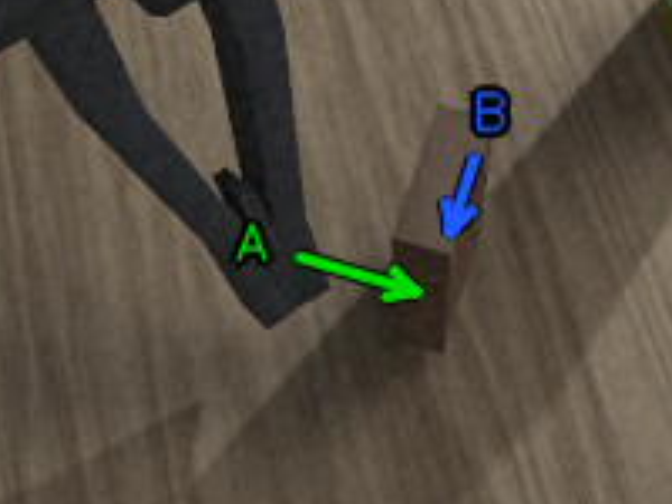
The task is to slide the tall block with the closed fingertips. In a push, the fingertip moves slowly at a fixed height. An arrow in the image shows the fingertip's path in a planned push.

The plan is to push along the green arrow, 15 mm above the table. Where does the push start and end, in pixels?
From [300, 257] to [416, 291]

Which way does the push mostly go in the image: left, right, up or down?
right

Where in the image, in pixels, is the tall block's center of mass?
[440, 233]

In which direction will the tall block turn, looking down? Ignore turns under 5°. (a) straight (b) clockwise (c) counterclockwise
c
